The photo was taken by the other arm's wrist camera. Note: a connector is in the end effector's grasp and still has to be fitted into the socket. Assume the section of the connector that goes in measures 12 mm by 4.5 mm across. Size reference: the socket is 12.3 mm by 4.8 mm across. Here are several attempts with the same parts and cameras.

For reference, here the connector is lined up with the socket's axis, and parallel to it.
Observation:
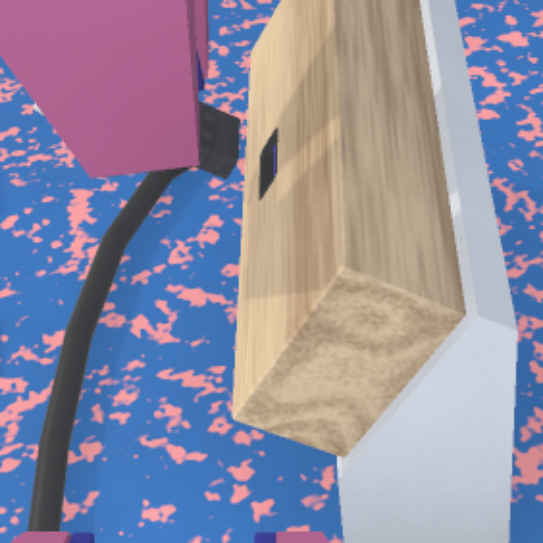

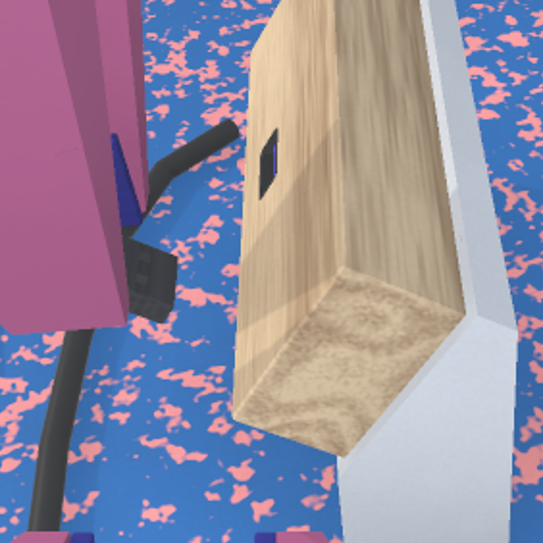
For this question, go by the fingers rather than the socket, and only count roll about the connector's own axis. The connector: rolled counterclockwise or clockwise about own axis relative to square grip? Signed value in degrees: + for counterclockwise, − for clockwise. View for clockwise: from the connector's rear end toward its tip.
5
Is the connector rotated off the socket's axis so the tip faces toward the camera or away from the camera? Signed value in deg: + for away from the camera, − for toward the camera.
0
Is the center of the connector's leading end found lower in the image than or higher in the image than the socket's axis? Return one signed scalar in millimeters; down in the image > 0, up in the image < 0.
24.8
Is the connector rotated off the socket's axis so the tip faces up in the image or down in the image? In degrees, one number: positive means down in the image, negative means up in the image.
0
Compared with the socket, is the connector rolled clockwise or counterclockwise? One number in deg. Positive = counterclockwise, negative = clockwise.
2
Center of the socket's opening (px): [268, 163]

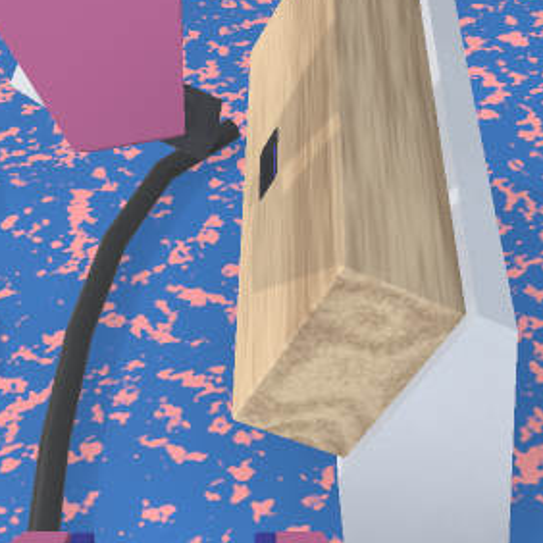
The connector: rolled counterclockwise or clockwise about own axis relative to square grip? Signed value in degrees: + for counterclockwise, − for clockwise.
-7
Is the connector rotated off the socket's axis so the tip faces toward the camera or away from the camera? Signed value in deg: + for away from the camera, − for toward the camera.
-2
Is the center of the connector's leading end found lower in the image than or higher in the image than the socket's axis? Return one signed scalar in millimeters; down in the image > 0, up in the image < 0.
-1.6
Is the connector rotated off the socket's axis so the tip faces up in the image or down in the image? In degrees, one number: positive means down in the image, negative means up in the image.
1
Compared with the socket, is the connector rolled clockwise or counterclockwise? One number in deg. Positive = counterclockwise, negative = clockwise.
-1
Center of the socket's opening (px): [268, 163]

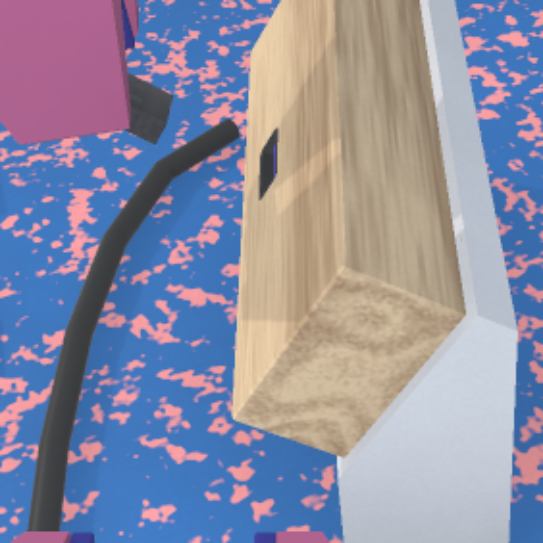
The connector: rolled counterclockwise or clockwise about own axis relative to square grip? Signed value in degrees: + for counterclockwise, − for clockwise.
11
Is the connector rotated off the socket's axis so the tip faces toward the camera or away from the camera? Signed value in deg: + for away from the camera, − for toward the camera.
-5
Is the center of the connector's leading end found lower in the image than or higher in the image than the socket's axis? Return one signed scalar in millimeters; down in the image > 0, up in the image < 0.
0.0
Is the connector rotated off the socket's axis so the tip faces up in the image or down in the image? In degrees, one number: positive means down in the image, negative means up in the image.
3
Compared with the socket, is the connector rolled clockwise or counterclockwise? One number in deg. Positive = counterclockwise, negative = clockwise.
11
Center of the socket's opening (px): [268, 163]

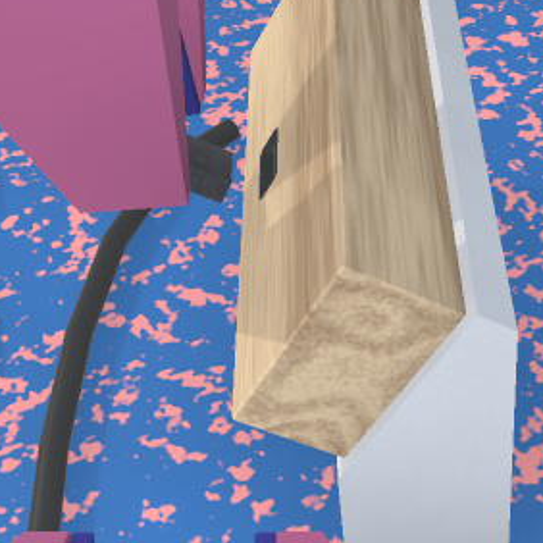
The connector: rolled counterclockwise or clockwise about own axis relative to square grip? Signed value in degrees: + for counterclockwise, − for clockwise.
19
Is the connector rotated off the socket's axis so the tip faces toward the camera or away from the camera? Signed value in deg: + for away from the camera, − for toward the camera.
-6
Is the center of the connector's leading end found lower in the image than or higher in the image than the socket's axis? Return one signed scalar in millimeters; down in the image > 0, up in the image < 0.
4.8
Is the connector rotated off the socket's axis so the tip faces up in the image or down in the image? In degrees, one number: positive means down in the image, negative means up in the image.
-1
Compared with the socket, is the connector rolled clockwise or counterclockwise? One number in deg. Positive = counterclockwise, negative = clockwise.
13
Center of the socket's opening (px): [268, 163]

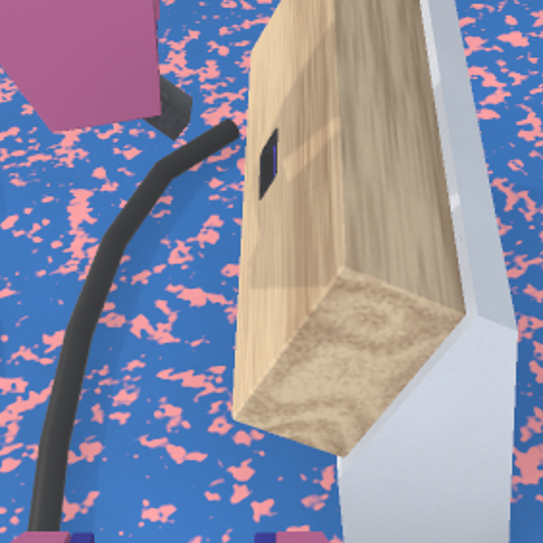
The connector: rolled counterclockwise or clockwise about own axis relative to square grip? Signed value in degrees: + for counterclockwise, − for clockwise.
13
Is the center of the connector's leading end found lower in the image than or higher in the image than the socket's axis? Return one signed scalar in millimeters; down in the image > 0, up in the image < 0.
-1.3
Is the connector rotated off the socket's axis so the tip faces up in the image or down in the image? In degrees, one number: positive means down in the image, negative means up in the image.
13
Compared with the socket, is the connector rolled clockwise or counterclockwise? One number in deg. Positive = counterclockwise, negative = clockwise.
15
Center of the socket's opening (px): [268, 163]

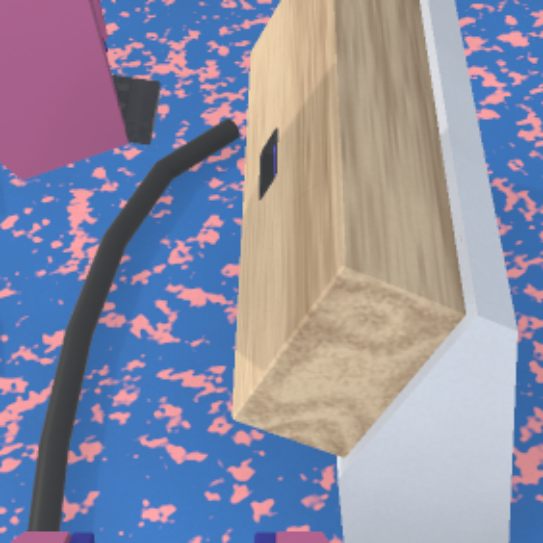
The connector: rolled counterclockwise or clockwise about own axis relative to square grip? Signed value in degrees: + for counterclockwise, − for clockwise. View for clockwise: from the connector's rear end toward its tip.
4
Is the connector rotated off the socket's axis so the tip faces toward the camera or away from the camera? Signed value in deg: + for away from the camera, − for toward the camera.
-13
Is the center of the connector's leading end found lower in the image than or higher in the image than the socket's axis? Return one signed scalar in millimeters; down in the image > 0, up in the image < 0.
-0.5
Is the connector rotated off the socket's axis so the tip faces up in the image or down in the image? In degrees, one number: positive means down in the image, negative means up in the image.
-15
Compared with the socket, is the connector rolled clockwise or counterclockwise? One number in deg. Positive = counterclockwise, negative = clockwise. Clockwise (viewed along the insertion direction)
0
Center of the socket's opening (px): [268, 163]

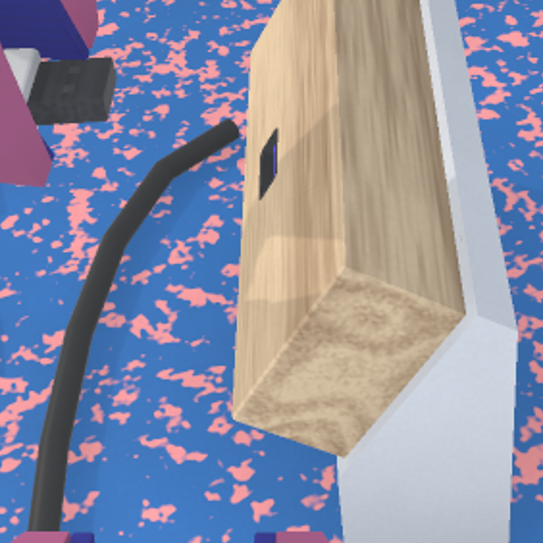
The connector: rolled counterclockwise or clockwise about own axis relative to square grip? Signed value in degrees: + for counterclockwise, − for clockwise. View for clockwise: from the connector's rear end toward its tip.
23
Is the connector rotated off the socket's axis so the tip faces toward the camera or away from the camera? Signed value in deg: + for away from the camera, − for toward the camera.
-21
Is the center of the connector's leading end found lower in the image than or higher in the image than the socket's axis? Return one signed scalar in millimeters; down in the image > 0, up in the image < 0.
-1.3
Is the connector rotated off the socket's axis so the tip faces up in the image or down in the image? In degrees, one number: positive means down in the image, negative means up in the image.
-26
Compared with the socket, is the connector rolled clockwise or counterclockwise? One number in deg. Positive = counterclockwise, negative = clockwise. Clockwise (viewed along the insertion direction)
-1
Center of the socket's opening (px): [268, 163]
